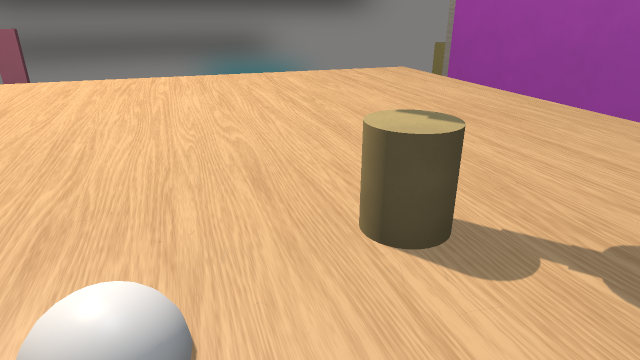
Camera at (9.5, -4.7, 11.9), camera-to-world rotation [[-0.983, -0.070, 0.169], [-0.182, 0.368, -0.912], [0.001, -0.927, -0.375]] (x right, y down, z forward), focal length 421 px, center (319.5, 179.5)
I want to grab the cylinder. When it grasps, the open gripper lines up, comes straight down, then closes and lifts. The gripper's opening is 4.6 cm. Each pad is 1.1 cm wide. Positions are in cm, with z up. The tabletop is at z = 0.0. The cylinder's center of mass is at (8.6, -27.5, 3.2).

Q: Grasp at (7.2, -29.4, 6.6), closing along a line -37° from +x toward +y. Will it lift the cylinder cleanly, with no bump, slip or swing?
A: No
